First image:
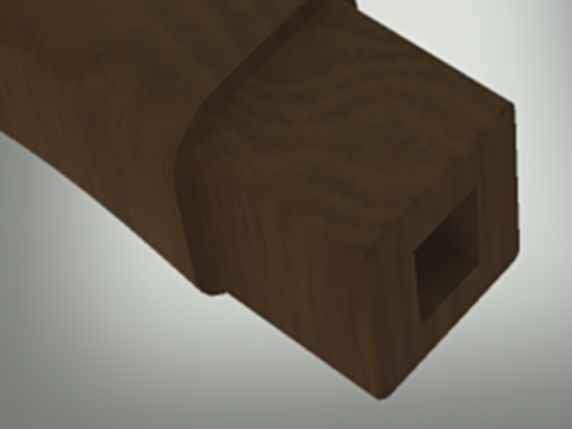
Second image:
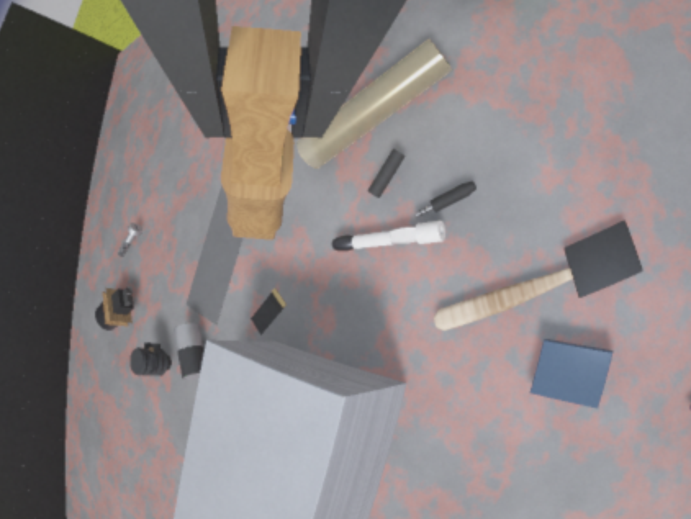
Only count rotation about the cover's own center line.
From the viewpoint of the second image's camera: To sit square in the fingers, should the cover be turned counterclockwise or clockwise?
counterclockwise
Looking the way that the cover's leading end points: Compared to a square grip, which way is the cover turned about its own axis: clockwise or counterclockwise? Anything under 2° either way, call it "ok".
clockwise
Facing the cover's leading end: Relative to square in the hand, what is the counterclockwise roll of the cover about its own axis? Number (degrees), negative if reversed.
4.5
